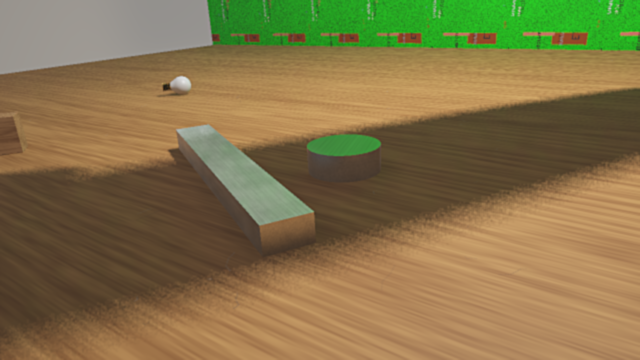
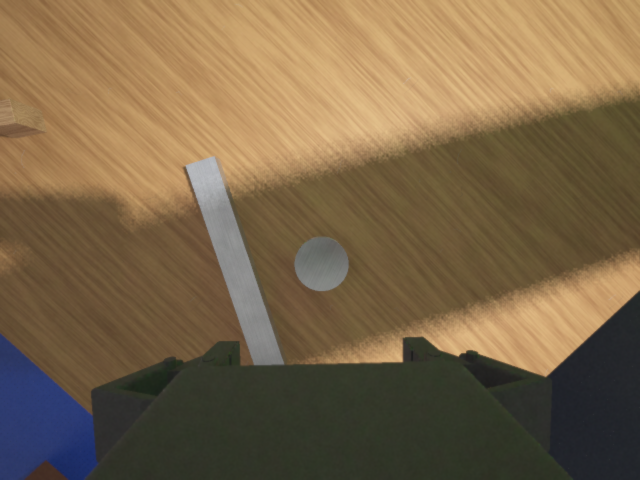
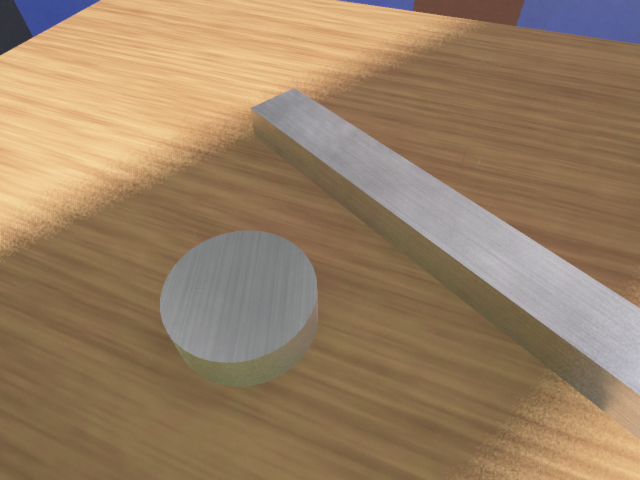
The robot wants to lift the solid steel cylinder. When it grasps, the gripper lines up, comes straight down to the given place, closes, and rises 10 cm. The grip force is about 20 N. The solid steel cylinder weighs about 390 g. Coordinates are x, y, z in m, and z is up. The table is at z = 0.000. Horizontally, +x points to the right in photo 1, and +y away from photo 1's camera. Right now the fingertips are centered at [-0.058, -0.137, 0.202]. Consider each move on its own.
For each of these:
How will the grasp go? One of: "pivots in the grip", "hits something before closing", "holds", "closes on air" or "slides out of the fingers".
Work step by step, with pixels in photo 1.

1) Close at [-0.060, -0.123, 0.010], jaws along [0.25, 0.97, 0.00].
Open fingertips: [330, 177] and [352, 144]
Their height above the table: 0.010 m
Way in: clear.
The fingers overlap it by 0.010 m from their tips.
Width at the pads: 0.055 m
Once gripped, the pads press on it head-on.
Weight: about 390 g
Center of mass: [344, 157], 0.000 m horizontally from the middle of where it's gripped
The pads can hold that.
Answer: holds

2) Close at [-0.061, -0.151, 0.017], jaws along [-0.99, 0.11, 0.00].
Open fingertips: [288, 162] and [398, 161]
Their height above the table: 0.017 m
Way in: clear.
The fingers overlap it by 0.003 m from their tips.
They meet a corner or a slope.
That's too steep for friction to hold.
Answer: slides out of the fingers

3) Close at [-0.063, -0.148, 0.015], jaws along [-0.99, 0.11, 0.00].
Open fingertips: [286, 164] and [396, 162]
Their height above the table: 0.015 m
Way in: clear.
The fingers overlap it by 0.005 m from their tips.
They meet a corner or a slope.
That's too steep for friction to hold.
Answer: slides out of the fingers

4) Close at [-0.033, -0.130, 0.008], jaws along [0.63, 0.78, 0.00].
Open fingertips: [349, 179] and [405, 150]
Their height above the table: 0.008 m
Way in: clear.
The fingers overlap it by 0.012 m from their tips.
They meet a corner or a slope.
That's too steep for friction to hold.
Answer: slides out of the fingers

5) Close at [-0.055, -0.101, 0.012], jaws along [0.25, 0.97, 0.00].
Open fingertips: [337, 163] and [357, 135]
Their height above the table: 0.012 m
Way in: a finger hits the solid steel cylinder at [353, 154].
Answer: hits something before closing
